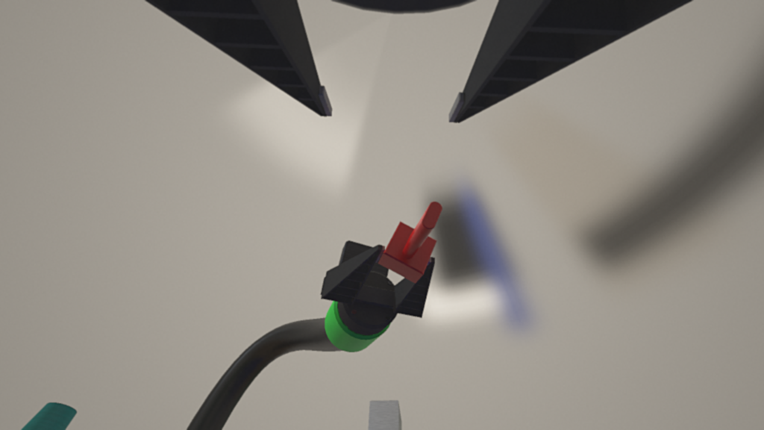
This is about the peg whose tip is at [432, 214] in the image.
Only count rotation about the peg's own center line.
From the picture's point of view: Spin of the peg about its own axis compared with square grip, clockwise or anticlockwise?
clockwise

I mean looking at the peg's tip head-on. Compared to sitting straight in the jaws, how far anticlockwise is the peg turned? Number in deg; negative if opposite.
-20

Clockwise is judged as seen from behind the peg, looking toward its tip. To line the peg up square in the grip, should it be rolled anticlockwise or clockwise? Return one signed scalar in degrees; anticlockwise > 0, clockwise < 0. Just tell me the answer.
-20

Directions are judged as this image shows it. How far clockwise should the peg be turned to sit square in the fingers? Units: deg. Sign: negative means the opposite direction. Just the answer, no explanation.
-20
